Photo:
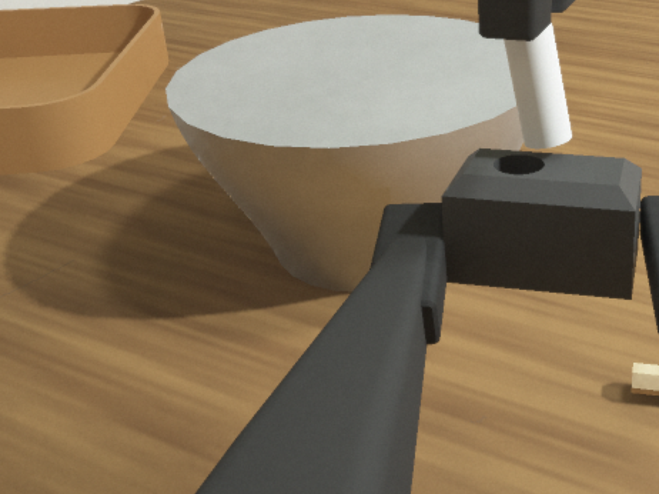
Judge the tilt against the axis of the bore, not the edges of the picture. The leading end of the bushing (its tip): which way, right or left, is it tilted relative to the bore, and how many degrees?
Right, 10.5°

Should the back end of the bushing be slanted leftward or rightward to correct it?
It should be slanted rightward.

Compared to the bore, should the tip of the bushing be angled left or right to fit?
Left.

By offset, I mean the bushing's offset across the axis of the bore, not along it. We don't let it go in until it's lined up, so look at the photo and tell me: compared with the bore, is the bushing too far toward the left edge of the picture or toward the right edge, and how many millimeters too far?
Toward the right edge, 4.2 mm

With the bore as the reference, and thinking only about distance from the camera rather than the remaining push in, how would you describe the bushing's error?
Further from the camera than the target
